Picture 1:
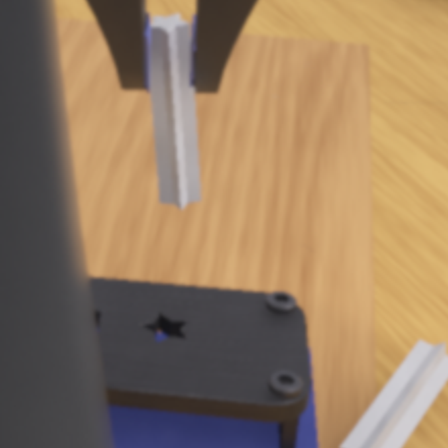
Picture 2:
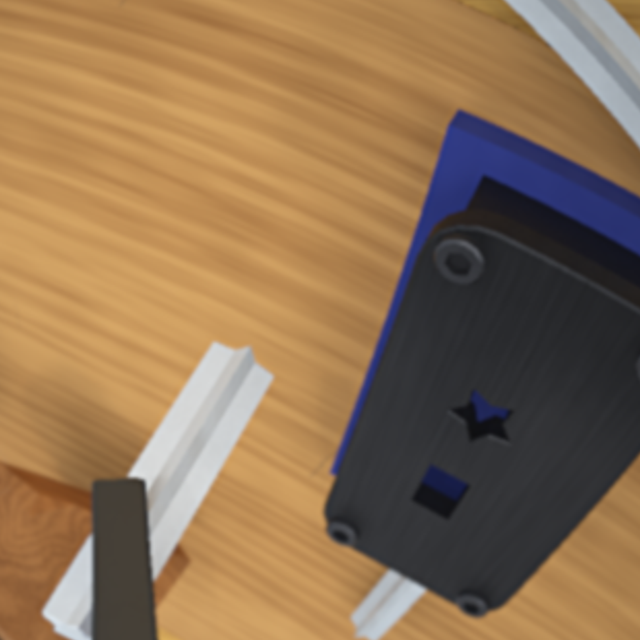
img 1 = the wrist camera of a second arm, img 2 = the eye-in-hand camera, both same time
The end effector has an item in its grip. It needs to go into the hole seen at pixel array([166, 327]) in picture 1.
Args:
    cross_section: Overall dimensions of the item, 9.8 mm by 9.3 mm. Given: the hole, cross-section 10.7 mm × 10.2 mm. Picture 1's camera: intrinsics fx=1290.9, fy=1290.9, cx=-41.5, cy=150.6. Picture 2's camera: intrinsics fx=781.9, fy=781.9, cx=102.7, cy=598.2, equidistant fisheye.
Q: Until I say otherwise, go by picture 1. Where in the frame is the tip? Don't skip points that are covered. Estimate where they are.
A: x=179, y=199
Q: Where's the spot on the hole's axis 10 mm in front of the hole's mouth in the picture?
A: x=168, y=289
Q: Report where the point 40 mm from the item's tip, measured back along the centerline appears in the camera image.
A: x=168, y=47
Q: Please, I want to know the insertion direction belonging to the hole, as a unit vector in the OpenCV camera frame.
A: [0.02, 0.88, 0.48]
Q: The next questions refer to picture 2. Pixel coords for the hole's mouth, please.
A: x=482, y=419
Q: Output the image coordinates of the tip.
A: x=241, y=363
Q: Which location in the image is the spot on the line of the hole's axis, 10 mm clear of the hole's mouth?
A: x=464, y=465
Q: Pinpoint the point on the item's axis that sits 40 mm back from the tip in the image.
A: x=100, y=594
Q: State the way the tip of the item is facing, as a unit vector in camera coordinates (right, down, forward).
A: [0.50, -0.83, 0.25]
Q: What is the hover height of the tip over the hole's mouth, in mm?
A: 12.4 mm
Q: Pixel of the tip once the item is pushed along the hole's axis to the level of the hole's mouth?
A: x=277, y=314
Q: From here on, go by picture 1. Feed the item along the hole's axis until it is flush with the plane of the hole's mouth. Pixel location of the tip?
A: x=176, y=243
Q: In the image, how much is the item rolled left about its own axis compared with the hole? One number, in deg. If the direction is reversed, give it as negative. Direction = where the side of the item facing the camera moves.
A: -24
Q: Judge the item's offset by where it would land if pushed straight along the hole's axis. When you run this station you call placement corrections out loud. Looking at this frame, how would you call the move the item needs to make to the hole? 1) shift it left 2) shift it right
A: 1
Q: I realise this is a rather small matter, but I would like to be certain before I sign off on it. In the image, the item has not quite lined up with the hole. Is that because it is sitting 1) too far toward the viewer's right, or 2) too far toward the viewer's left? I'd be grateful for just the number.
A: 1
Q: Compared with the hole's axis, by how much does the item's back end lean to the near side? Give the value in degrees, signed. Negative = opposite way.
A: 2
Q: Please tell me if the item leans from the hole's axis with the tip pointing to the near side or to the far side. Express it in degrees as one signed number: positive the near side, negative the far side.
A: -2
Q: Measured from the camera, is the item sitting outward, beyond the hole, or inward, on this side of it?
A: Outward
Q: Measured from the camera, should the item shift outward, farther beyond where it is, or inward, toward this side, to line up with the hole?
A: Inward
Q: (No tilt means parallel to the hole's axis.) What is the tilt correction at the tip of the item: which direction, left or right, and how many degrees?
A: Left, 7°
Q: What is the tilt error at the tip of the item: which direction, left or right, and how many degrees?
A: Right, 7°
